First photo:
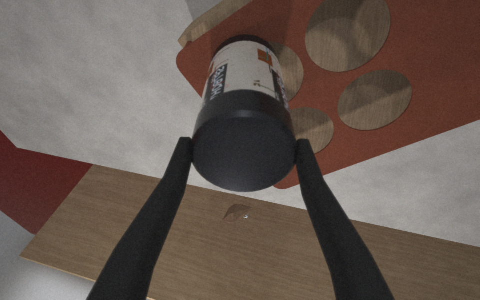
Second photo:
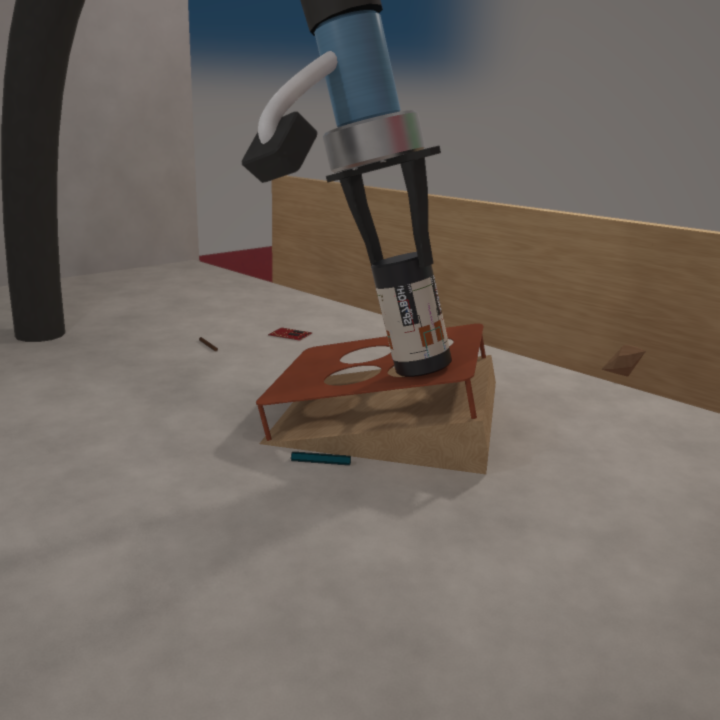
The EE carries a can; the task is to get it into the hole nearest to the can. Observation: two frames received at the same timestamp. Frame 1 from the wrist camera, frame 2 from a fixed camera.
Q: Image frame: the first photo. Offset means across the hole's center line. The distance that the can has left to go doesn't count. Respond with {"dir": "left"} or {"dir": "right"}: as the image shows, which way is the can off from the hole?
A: {"dir": "left"}
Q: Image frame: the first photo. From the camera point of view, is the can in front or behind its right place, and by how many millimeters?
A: In front, 8 mm
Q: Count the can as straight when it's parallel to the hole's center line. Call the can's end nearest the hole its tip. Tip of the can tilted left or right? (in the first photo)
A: Left
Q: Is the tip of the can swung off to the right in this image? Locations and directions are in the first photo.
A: No.
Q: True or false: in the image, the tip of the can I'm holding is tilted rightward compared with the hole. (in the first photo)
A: False
